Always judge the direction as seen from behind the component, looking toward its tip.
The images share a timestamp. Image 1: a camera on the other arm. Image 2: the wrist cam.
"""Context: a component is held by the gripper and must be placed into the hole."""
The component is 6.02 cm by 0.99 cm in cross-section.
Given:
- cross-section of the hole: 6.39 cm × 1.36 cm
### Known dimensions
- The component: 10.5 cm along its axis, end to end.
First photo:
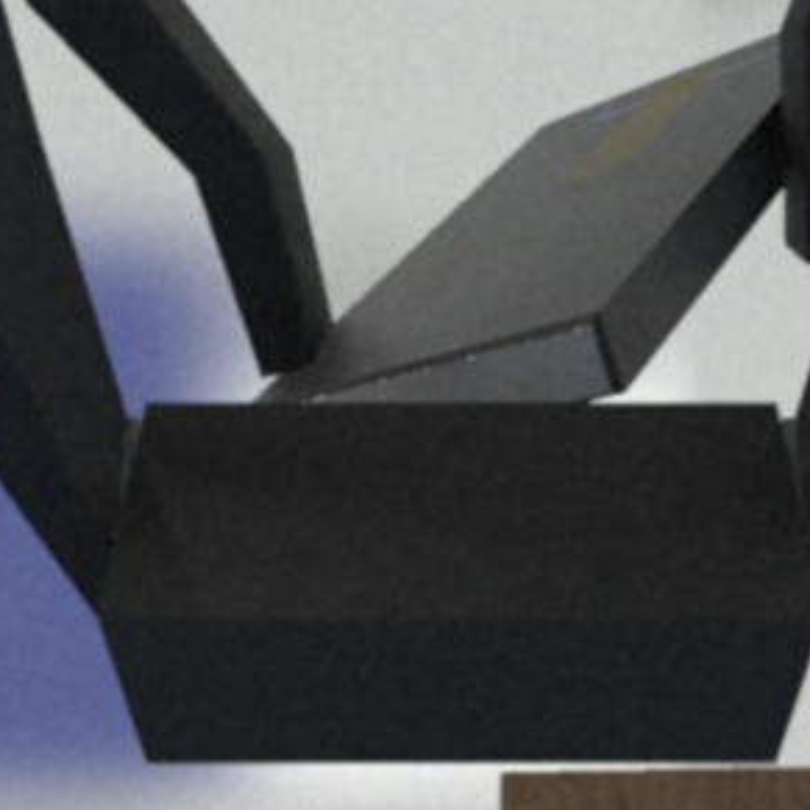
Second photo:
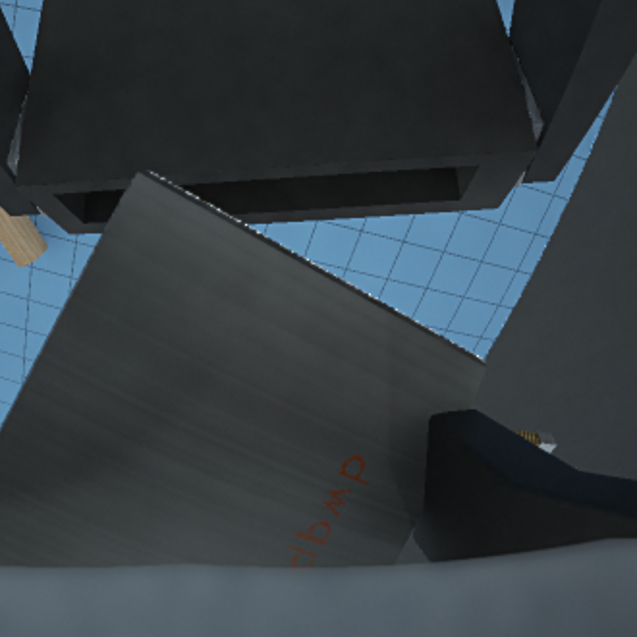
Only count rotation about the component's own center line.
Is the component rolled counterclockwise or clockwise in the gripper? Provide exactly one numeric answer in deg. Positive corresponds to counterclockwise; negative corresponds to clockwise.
-14
